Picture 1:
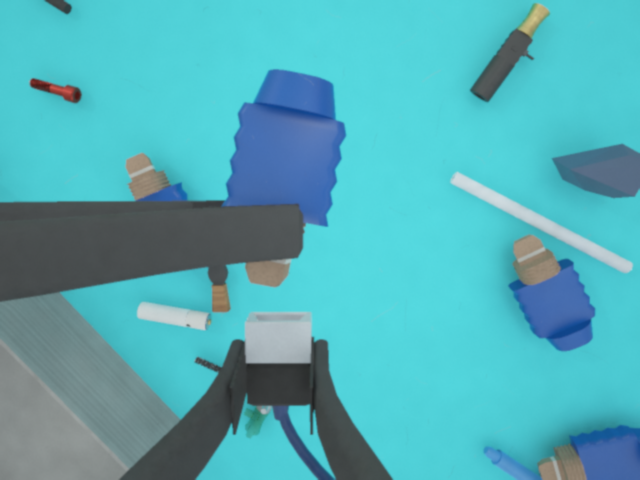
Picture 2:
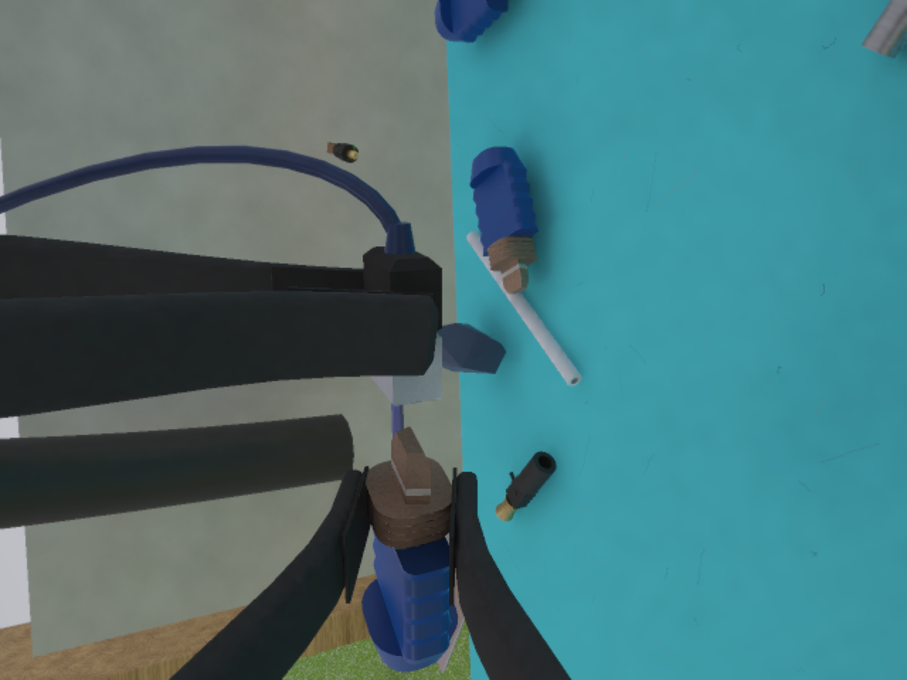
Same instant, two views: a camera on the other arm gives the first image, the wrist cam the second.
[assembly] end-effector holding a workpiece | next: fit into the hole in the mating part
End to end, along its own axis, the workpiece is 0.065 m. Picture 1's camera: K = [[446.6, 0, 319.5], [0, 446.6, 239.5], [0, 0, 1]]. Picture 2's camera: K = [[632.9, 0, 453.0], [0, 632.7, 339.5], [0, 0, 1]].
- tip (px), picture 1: x=263, y=284
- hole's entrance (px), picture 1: x=279, y=316
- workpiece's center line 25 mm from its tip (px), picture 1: x=277, y=208
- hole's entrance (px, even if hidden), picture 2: x=402, y=386
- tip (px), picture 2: x=409, y=440
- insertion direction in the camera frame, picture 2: [0.00, -0.96, -0.29]
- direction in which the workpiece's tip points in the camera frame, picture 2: [0.03, -0.88, -0.47]
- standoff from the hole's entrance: 11 mm
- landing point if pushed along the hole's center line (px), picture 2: x=408, y=394
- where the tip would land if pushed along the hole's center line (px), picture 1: x=264, y=316

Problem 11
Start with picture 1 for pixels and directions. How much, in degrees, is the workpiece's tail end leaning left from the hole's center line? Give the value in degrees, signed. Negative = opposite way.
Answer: -11

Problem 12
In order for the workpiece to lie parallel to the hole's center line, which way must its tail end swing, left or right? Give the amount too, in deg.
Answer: 11° left

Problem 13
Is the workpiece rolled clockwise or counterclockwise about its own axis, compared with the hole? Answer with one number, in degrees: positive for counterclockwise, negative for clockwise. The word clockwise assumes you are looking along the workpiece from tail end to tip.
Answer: 1

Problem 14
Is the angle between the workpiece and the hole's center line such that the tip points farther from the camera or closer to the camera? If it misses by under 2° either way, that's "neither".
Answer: neither

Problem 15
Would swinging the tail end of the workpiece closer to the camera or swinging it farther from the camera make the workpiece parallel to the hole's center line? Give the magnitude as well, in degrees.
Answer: 1° closer

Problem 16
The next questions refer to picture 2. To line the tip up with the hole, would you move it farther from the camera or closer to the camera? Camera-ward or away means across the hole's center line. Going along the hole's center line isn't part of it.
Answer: farther
